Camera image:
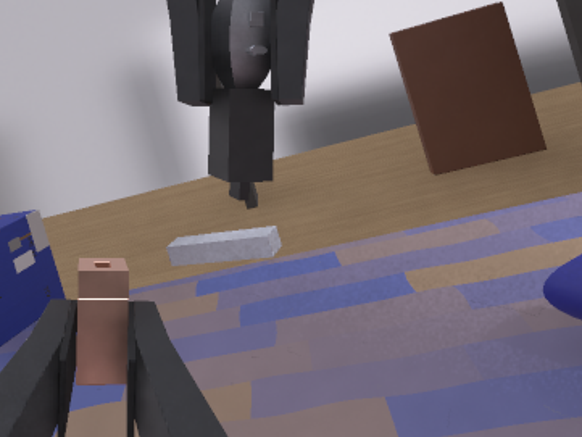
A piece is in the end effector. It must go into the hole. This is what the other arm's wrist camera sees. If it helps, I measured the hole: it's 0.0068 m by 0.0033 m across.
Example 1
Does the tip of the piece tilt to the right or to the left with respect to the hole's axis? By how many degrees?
Left, 1°
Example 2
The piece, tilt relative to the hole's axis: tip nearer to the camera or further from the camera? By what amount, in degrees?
Further, 5°
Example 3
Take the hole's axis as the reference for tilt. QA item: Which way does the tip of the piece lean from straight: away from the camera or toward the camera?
The tip leans 5° away from the camera.
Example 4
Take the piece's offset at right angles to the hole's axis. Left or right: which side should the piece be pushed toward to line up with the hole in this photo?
left
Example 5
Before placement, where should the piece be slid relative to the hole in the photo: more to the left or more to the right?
It should be slid more to the left.
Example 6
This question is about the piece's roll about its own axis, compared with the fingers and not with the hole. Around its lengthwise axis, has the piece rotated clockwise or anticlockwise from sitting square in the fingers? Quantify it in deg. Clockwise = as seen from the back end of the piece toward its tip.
Unclear from this view: somewhere between 16° anticlockwise and 46° anticlockwise. A closer look or another angle would help.
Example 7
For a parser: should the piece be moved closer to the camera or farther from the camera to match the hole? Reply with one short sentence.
It should be moved closer to the camera.
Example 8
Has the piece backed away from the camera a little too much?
Yes
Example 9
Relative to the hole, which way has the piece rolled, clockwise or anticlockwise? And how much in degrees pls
Unclear from this view: probably between 11° clockwise and 19° anticlockwise. I'd look again from closer, or from another side.
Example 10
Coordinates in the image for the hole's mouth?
(102, 264)
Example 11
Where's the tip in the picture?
(239, 198)
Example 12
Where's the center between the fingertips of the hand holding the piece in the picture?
(241, 103)
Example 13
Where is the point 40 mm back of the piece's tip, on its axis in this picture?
(242, 30)
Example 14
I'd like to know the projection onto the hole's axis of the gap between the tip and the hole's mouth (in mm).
15.3 mm
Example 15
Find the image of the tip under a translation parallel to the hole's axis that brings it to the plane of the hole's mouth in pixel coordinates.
(239, 264)
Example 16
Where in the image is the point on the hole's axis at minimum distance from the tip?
(103, 197)
